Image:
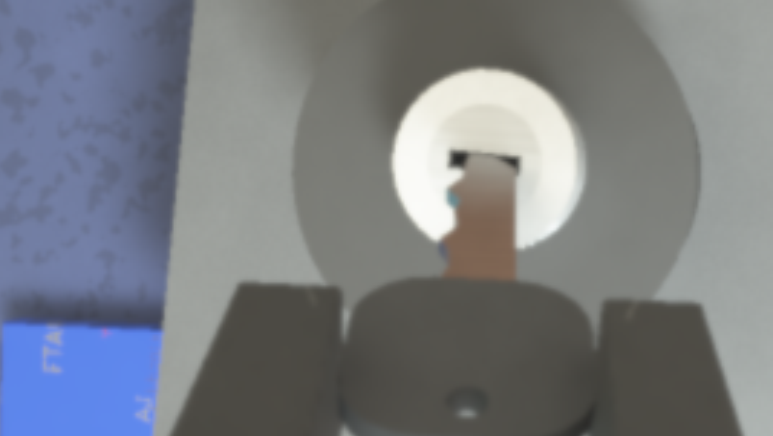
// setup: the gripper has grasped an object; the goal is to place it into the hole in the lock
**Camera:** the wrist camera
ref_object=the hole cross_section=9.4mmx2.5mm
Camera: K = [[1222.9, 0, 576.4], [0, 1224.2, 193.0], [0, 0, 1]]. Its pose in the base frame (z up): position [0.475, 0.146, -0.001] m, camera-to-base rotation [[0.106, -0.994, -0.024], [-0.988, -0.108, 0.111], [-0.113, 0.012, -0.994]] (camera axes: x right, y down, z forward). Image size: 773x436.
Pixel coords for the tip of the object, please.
(480, 162)

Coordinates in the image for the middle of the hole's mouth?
(484, 162)

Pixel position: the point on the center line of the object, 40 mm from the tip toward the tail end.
(469, 366)

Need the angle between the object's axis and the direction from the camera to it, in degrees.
30°

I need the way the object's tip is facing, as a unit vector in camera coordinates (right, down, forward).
[-0.04, -0.52, 0.85]

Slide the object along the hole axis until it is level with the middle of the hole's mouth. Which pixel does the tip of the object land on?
(484, 162)

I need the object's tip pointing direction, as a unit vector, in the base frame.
[0.49, 0.19, -0.85]

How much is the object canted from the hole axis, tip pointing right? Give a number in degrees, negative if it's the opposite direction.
-8

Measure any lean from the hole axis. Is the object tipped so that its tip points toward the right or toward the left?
Its tip points toward the left.

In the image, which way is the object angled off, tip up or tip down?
Tip up

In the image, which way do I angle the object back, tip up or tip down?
Tip down

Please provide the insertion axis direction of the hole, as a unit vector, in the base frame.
[0.00, 0.00, -1.00]
